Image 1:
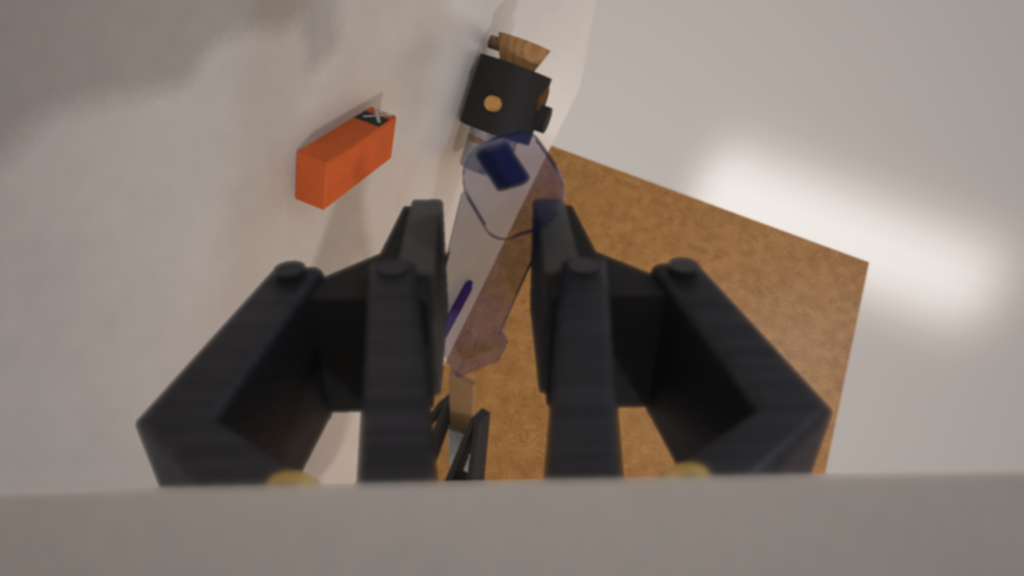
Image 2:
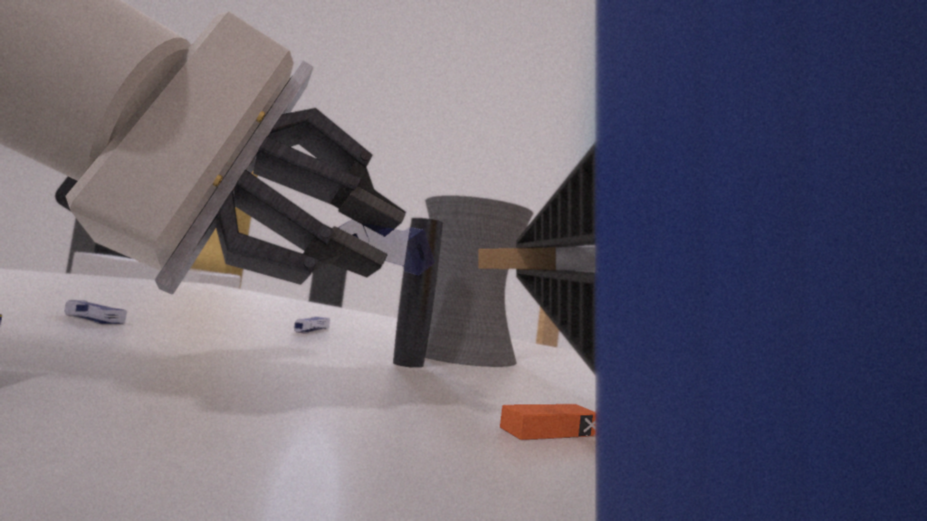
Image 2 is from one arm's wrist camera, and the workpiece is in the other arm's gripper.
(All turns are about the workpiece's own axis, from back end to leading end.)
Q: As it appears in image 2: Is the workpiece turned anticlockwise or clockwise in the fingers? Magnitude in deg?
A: Clockwise, 27°
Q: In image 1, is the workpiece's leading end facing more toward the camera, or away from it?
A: Away
